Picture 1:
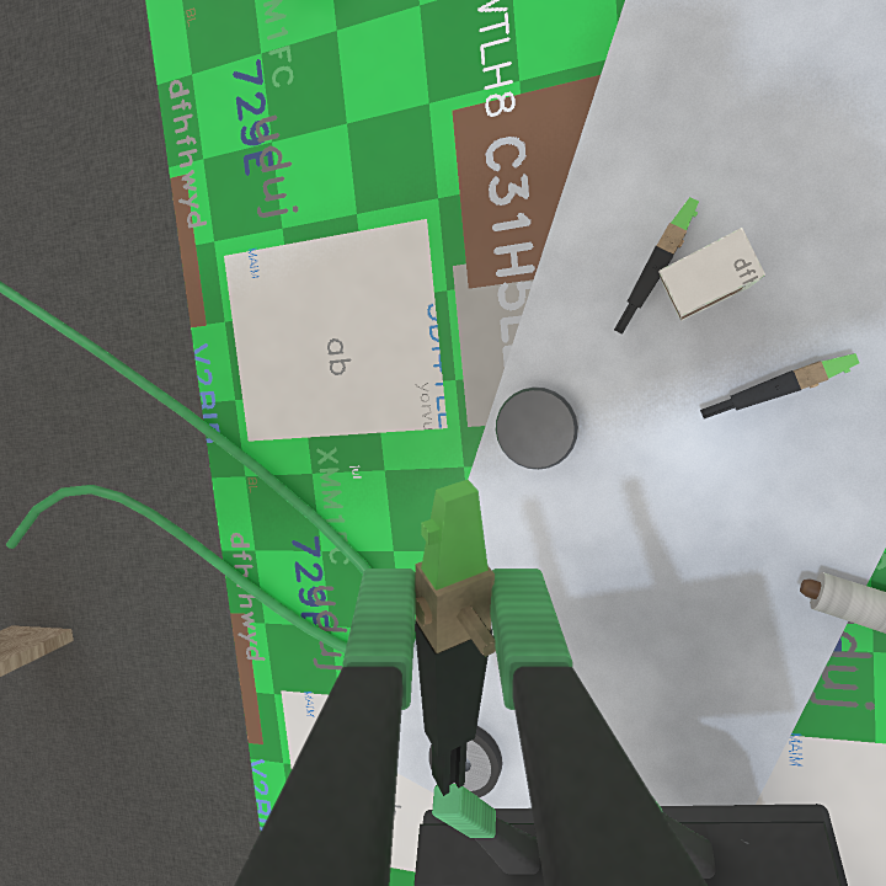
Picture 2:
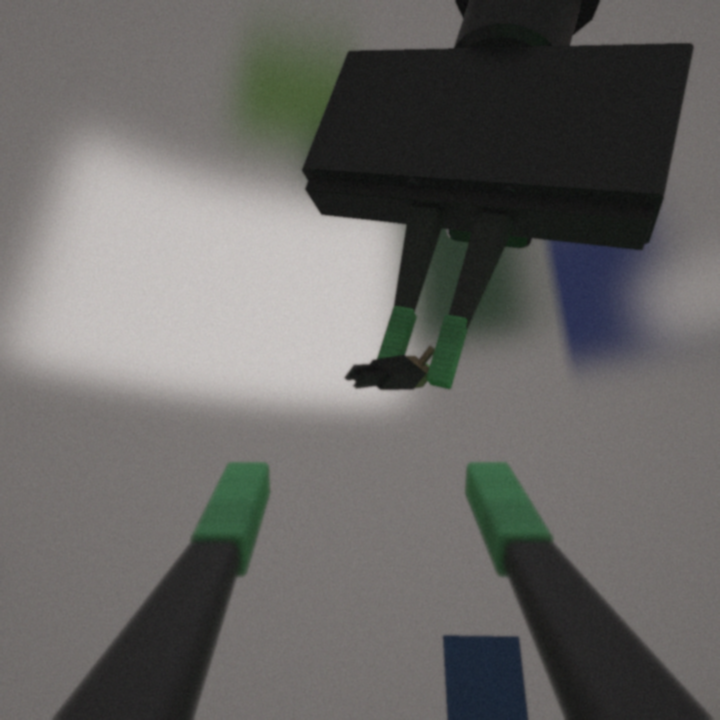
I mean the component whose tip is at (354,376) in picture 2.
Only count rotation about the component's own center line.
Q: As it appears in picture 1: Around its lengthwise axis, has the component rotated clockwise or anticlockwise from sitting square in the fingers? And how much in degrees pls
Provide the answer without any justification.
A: Anticlockwise, 27°

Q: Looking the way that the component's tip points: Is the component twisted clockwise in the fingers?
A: No

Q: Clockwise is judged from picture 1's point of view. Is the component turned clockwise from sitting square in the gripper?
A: No

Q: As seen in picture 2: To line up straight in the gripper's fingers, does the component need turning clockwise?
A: No

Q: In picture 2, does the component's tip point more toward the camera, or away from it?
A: Toward
